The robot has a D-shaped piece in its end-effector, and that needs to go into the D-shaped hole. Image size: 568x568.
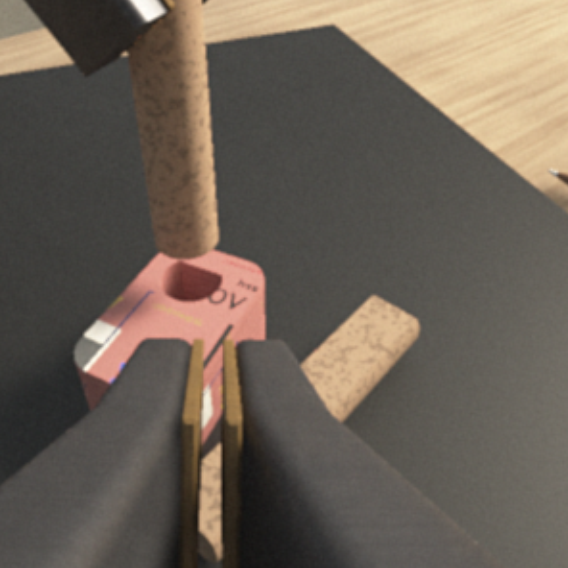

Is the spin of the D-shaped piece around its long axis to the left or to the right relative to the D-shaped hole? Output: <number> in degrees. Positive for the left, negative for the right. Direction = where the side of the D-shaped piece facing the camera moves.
2.1

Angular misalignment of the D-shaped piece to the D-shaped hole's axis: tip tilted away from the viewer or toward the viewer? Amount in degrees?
0.5 deg toward

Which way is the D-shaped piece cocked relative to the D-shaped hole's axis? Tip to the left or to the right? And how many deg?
0.5 deg left
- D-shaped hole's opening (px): [191, 279]
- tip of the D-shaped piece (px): [186, 239]
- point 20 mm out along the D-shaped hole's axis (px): [185, 224]
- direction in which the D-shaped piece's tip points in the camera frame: [0.05, 0.82, 0.57]
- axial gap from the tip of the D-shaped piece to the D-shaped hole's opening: 14.9 mm
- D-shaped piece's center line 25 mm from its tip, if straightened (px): [177, 162]
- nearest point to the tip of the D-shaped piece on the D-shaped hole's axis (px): [186, 239]
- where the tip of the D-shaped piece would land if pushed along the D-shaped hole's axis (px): [191, 278]
